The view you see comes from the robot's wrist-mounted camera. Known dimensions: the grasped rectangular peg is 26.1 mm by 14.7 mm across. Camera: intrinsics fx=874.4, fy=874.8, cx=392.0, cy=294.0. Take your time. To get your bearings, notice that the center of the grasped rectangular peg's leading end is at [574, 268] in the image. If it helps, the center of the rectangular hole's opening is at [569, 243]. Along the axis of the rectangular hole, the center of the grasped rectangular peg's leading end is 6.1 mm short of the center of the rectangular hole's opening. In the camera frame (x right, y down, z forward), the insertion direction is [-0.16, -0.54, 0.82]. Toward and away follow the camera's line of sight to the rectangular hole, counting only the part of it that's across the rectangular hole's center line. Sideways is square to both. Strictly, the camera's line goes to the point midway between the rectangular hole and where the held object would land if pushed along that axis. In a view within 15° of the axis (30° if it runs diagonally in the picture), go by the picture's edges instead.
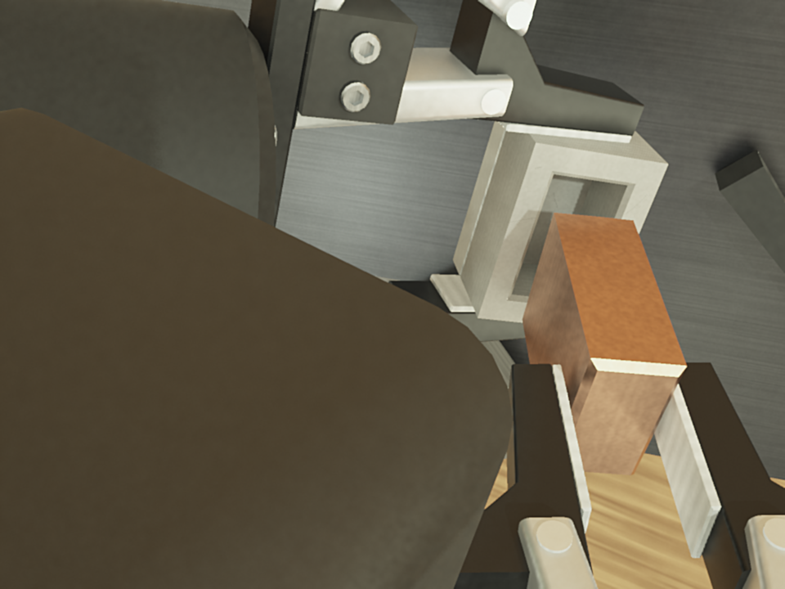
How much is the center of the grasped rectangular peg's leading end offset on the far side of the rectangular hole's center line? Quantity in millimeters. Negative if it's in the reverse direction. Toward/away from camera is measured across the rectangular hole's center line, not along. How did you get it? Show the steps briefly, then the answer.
Leading end at [574, 268], rectangular hole at [569, 243]
Gap along the axis ≈ 6.1 mm
Pushed straight in, it lands at [563, 251]
Its miss has a component of 3.7 px away from the camera
Scale that way ≈ 4.12 px/mm
Offset = 3.7 / 4.12 = 0.9 mm
Final answer: 0.9

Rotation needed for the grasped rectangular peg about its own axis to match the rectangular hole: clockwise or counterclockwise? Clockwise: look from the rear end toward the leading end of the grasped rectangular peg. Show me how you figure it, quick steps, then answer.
Across its leading end, its midline runs from [542, 265] to [605, 270]
Matched to the rectangular hole, that would run from [543, 262] to [604, 273]
So it's rolled about 7° counterclockwise
Final answer: clockwise

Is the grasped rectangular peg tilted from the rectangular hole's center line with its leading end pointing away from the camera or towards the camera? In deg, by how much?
2° towards

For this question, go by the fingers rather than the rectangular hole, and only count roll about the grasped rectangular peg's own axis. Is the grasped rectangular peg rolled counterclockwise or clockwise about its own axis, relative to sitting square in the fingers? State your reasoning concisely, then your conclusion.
Across its leading end, its midline runs from [542, 265] to [605, 270]
Square in the fingers, that would run from [541, 268] to [606, 267]
So it's rolled about 7° clockwise
Final answer: clockwise

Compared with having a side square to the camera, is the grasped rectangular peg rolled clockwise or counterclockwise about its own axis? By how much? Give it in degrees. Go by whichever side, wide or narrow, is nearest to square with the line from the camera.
26° clockwise

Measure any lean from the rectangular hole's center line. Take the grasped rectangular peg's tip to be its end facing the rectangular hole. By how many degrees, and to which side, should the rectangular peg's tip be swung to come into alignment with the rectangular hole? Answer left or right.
11 degrees, left

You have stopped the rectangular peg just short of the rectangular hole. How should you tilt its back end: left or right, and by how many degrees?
Right, 11°

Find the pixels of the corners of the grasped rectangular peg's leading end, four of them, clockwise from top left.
[557, 214], [623, 220], [588, 316], [528, 311]

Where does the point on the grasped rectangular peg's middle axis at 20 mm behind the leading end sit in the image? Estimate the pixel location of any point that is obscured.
[593, 341]

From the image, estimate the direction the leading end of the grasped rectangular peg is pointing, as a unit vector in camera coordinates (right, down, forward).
[-0.01, -0.66, 0.75]

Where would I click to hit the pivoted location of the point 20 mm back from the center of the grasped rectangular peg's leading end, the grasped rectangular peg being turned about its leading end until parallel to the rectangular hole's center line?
[612, 328]

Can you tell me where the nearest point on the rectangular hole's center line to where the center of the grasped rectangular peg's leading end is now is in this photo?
[580, 259]
